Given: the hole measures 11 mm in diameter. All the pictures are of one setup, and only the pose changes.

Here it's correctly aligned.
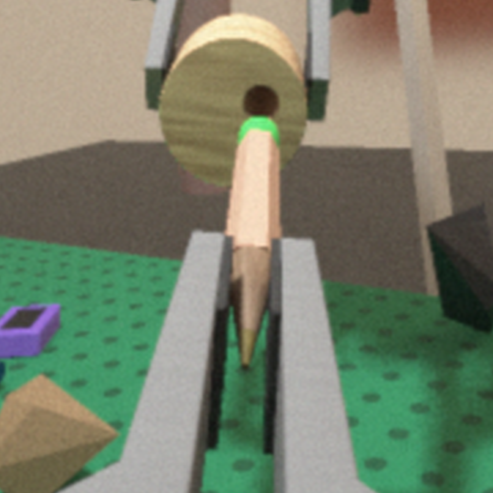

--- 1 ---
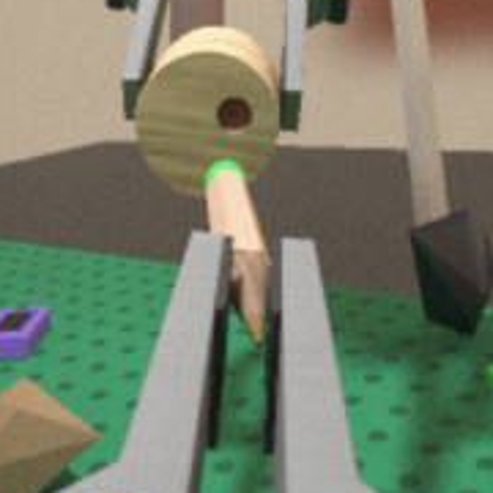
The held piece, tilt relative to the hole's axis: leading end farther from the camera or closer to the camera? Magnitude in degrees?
10° farther

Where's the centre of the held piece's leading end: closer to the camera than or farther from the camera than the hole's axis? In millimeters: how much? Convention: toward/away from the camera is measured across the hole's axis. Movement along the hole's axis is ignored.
6 mm farther

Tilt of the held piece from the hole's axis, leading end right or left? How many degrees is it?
5° left

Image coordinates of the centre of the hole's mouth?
[234, 115]

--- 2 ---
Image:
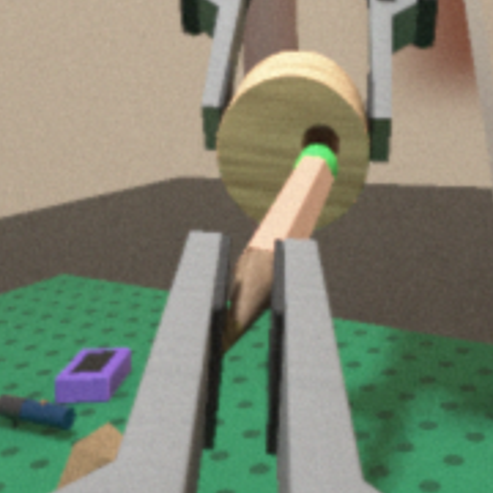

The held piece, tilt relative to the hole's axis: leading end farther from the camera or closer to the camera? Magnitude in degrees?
2° farther

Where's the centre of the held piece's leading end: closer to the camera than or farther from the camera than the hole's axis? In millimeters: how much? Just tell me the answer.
2 mm closer

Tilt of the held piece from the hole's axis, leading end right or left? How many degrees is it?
7° right

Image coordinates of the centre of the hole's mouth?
[320, 144]

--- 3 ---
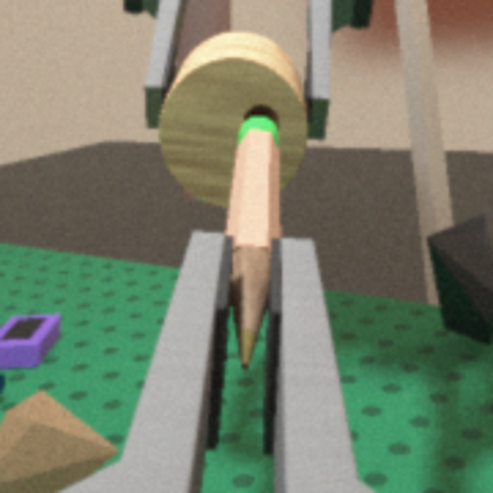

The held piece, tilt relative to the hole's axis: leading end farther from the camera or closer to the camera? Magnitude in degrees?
0°

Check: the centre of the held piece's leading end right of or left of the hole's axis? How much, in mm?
0 mm

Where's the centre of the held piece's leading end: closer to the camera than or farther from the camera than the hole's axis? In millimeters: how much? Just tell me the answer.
6 mm closer

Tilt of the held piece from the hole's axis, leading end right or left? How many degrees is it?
0°

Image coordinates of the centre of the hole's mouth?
[261, 123]
